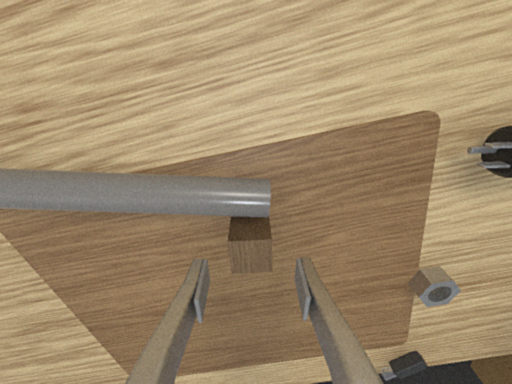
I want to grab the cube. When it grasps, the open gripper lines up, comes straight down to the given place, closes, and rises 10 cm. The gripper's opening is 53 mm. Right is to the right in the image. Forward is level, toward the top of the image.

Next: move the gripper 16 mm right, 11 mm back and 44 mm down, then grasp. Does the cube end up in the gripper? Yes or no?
No

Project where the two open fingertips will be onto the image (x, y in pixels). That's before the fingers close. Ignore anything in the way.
(239, 238) and (305, 237)

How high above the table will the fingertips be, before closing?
10 mm
